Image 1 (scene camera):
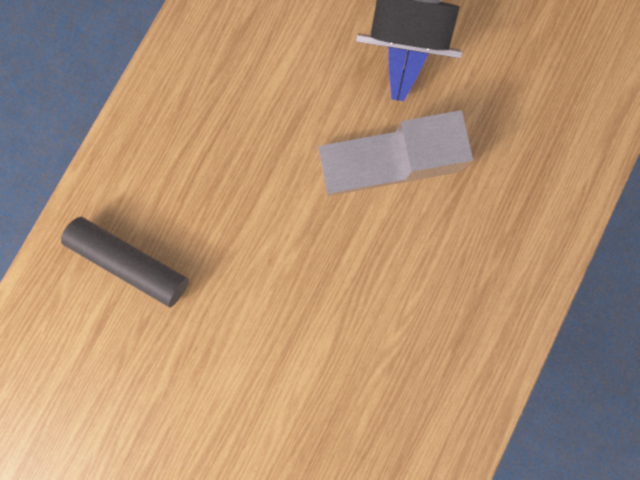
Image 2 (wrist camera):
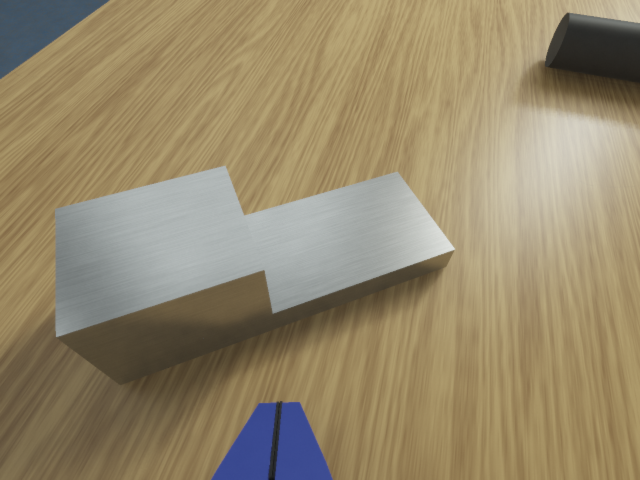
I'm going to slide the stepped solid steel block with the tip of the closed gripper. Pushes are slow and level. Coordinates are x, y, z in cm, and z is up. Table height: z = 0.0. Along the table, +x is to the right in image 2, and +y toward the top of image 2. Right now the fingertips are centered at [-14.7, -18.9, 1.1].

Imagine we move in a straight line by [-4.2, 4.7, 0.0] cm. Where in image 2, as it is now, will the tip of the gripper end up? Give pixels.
[179, 287]

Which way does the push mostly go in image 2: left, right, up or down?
up

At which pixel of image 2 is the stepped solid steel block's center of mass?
[229, 263]

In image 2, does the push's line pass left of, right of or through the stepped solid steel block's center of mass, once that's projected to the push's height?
Left of it

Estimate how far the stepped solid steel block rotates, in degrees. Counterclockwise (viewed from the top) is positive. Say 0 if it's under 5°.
-23

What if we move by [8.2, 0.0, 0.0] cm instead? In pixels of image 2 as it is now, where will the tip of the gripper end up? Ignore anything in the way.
[538, 418]
